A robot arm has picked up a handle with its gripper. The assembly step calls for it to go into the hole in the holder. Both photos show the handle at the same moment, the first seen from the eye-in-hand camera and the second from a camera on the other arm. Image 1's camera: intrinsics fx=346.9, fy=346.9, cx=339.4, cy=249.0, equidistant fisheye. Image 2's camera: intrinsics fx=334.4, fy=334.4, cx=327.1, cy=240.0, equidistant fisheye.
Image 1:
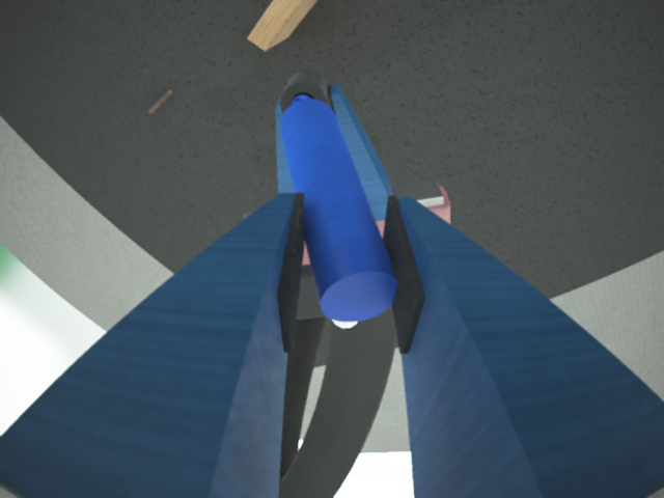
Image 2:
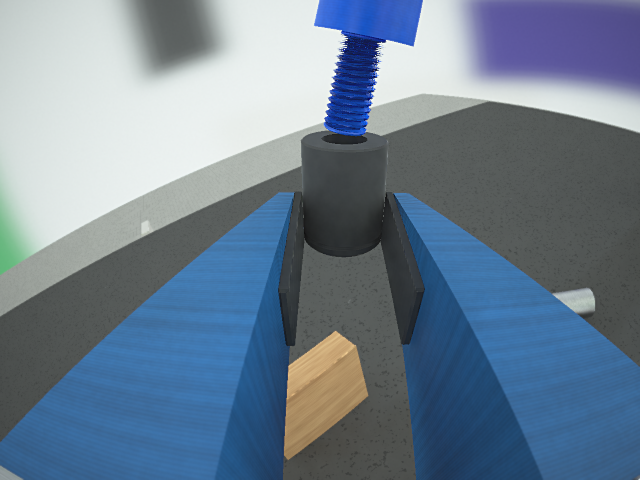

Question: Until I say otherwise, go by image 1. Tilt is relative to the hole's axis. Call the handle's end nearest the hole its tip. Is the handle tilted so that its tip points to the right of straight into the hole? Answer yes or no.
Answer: no
